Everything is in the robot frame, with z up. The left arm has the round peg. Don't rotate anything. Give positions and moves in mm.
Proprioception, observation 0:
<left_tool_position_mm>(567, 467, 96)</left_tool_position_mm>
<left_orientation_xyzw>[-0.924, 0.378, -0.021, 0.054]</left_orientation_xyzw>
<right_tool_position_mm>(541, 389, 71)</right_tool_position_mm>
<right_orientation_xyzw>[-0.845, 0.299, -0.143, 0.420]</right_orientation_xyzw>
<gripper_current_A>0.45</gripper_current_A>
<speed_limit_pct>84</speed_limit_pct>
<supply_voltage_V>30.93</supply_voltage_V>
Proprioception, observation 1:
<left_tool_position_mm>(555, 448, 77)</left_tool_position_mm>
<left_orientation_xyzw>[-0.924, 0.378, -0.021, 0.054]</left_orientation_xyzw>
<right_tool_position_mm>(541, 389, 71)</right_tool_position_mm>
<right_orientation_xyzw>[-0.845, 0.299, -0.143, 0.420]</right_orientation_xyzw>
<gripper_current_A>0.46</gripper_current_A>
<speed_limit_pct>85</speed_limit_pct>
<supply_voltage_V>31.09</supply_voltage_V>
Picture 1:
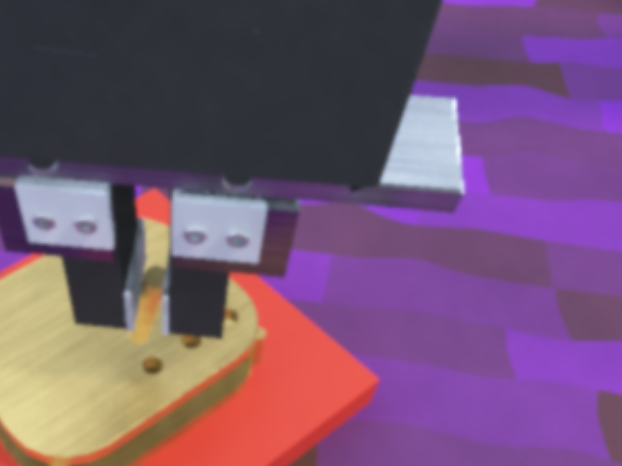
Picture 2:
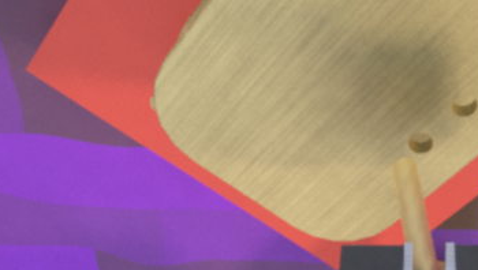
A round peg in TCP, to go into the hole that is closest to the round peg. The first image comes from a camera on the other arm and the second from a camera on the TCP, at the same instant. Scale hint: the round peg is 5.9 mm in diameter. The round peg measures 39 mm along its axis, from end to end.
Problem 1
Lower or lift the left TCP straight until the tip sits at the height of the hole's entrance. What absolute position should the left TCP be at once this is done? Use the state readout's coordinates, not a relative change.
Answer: (555, 448, 65)
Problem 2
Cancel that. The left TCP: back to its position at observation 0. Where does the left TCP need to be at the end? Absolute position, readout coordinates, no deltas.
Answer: (567, 467, 96)
